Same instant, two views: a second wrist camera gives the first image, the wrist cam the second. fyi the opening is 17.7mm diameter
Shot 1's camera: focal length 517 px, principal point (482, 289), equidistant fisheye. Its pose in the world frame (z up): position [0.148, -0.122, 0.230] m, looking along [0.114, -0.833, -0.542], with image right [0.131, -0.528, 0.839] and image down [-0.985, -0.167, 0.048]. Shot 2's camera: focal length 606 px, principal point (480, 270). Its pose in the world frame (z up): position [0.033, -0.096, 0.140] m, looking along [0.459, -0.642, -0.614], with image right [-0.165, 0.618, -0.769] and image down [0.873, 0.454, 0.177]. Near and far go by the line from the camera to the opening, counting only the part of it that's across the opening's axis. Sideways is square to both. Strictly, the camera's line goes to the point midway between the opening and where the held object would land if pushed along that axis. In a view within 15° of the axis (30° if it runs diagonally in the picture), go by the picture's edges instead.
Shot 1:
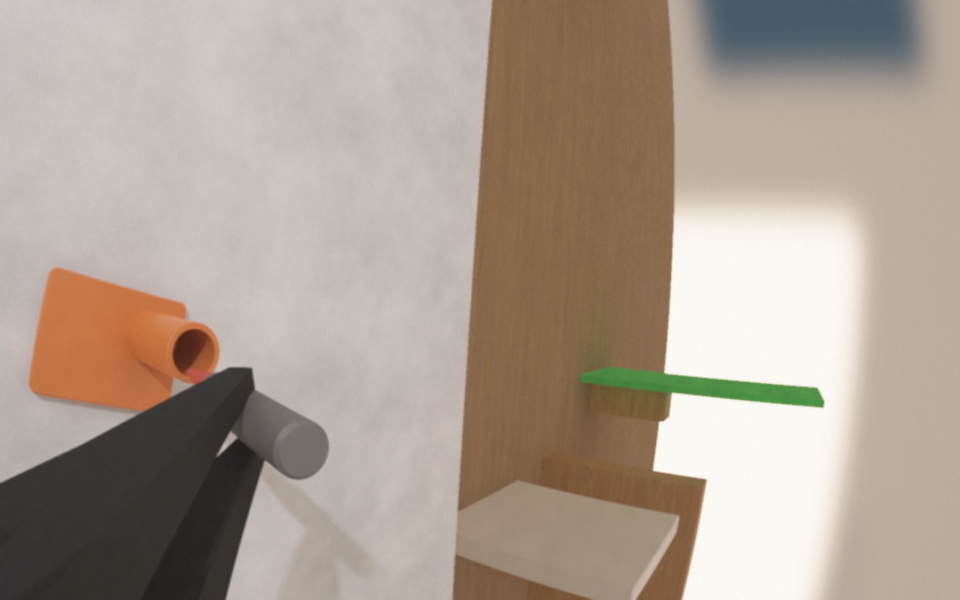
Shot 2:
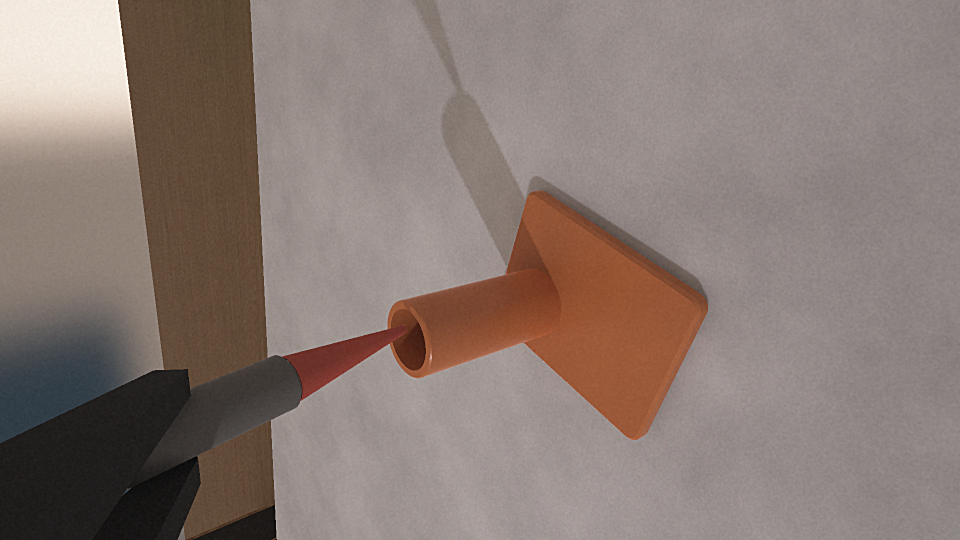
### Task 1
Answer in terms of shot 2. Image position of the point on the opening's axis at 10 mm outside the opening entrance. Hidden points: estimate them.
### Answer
(376, 349)
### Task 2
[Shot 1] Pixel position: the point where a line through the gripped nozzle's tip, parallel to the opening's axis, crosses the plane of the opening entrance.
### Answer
(185, 369)
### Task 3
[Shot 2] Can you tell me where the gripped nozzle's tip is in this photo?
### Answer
(404, 329)
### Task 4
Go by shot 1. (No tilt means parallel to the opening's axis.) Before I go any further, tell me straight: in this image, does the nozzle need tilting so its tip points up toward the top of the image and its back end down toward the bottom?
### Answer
No
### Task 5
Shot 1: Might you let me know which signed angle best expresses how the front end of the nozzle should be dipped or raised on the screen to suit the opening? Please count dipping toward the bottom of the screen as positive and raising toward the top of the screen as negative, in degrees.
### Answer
+4°
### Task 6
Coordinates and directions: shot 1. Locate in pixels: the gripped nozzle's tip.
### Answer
(189, 371)
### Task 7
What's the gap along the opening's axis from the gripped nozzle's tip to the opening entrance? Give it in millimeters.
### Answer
3.5 mm
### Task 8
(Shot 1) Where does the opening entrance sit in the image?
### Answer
(194, 353)
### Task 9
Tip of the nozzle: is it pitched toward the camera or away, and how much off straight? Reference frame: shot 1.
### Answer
Away, 11°
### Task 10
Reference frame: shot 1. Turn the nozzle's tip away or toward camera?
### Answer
toward
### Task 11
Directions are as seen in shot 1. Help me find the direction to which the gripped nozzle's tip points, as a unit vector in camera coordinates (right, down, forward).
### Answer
[-0.72, -0.03, 0.70]
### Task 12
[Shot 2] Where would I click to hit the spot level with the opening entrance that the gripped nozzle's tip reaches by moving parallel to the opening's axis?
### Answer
(415, 326)
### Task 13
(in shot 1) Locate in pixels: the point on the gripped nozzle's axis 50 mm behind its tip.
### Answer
(233, 403)
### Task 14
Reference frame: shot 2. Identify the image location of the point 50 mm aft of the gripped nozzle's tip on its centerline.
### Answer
(229, 405)
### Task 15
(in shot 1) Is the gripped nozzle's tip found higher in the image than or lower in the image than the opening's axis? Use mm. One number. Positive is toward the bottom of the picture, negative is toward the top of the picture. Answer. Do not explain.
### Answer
6.7
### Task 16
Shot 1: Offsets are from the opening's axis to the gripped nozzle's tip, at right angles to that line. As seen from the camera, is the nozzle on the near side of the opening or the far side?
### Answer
near
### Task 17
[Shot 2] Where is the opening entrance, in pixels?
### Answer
(407, 339)
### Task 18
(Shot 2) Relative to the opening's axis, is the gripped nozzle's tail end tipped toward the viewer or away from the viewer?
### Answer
toward
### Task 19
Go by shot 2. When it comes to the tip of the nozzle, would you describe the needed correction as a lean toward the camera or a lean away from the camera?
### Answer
Toward
